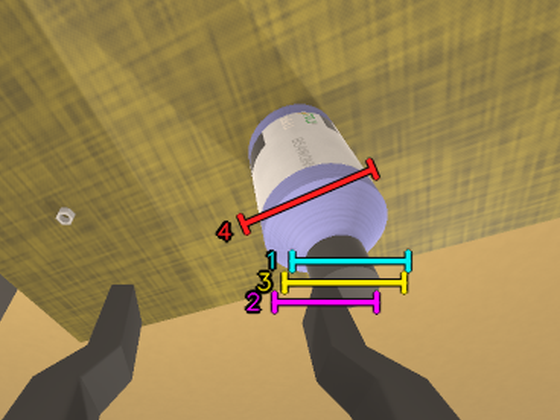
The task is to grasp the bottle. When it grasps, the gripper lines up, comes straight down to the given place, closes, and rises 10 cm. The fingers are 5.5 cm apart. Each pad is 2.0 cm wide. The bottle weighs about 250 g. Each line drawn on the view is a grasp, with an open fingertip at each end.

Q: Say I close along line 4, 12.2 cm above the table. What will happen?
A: The fingers miss it, and close on air.
